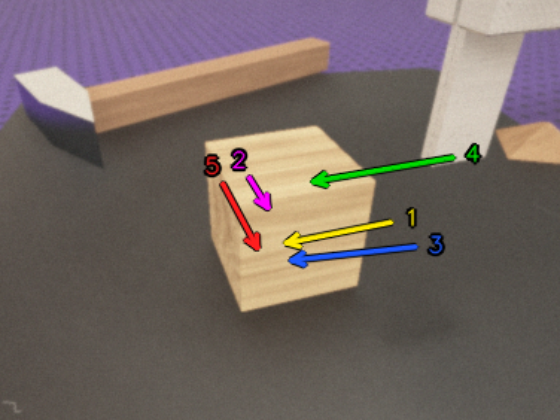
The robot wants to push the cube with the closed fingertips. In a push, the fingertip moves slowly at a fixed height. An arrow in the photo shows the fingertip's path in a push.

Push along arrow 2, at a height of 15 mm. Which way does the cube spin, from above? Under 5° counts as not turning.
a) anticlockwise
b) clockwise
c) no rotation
c
